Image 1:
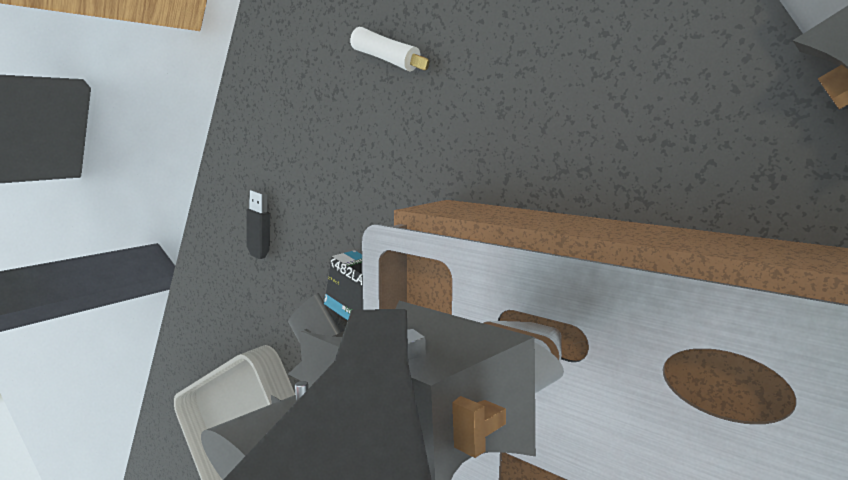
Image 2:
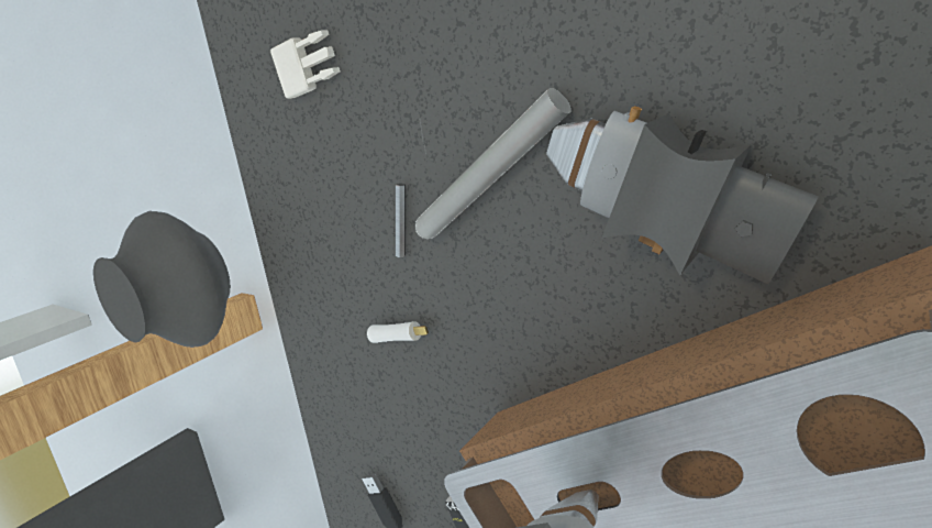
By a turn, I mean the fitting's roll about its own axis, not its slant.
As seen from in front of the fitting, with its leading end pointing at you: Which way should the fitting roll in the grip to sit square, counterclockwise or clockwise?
Counterclockwise
